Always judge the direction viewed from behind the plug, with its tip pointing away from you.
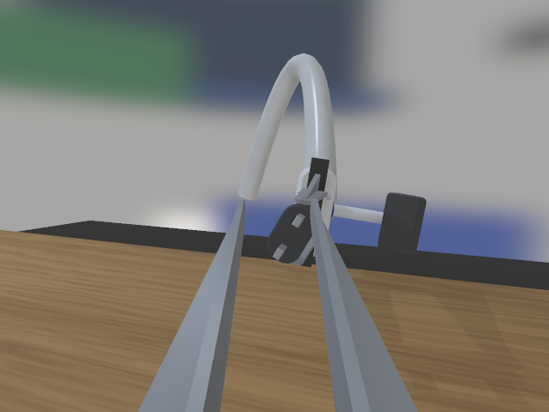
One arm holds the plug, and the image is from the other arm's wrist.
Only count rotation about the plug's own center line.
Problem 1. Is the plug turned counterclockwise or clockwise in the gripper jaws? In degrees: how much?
Counterclockwise, 21 degrees
